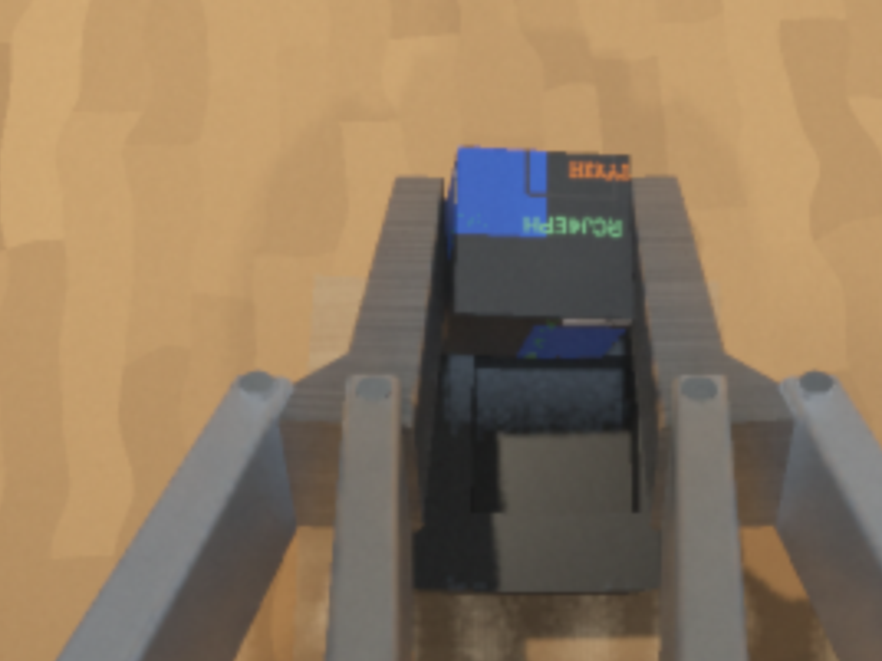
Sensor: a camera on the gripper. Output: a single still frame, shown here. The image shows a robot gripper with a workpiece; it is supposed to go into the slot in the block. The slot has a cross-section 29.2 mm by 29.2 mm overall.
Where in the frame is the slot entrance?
[555, 433]
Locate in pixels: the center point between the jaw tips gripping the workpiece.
[536, 229]
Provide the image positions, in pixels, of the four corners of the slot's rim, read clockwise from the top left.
[473, 353], [636, 354], [640, 513], [471, 513]
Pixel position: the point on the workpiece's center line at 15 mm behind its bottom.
[532, 257]
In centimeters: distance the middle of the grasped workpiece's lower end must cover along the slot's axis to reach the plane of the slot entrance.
Unclear when looking along the axis: about 0 to 1.3 cm. A side view would settle it.
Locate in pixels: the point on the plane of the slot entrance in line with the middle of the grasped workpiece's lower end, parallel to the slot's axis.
[520, 287]
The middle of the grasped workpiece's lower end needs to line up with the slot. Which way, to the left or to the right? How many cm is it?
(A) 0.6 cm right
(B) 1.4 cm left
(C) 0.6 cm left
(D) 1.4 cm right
A
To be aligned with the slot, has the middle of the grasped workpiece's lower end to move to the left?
No
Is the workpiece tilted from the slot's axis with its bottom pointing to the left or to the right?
Left
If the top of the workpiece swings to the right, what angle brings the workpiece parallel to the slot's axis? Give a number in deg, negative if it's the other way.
-6.1
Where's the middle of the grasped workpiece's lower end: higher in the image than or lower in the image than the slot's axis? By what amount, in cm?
2.7 cm higher
